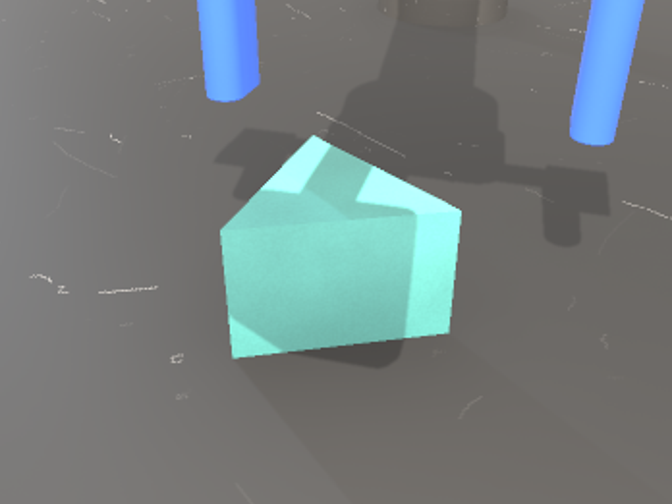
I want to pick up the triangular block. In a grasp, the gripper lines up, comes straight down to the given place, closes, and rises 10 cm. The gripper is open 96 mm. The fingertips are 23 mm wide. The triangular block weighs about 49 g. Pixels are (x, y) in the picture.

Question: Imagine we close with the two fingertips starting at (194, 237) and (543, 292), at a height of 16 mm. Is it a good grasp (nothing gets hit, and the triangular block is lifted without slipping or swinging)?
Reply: Yes.
